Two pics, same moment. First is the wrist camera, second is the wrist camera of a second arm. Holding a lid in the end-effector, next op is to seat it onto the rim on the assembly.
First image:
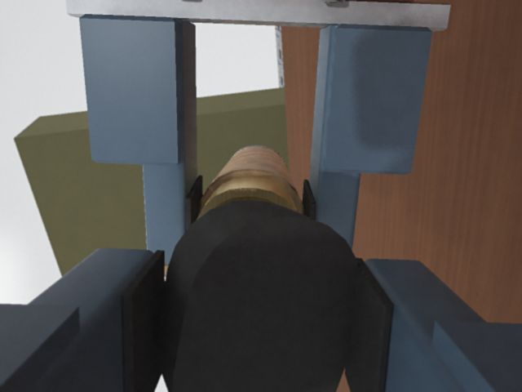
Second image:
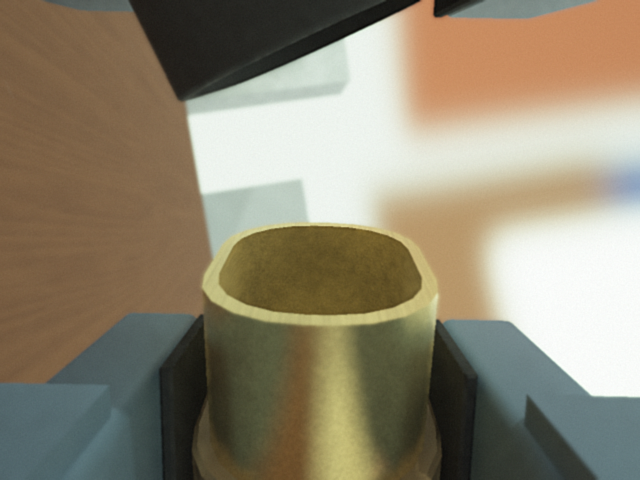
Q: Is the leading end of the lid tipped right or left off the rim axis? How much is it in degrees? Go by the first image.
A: 24° left
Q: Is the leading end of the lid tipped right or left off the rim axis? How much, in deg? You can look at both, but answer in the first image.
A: 24° left
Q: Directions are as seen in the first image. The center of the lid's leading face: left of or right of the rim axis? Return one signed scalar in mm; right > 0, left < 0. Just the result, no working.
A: 0
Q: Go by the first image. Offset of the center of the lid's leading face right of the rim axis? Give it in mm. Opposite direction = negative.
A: 0
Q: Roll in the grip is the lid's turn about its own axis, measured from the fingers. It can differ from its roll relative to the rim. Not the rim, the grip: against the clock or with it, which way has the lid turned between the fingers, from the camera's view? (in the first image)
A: with
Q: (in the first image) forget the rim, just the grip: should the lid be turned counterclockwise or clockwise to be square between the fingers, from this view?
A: counterclockwise
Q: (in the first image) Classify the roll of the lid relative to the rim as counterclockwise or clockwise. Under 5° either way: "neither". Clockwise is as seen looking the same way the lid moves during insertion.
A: Clockwise
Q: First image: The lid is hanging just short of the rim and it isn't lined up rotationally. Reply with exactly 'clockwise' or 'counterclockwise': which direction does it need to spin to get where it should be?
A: counterclockwise
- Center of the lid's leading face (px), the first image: (242, 303)
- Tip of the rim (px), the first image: (247, 258)
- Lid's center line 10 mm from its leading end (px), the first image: (264, 328)
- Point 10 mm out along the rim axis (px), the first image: (246, 273)
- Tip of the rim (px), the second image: (320, 260)
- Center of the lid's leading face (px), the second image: (325, 39)
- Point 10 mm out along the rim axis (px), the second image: (322, 179)
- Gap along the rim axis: 25 mm
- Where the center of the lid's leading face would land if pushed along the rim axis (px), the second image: (321, 260)
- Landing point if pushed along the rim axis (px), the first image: (247, 258)
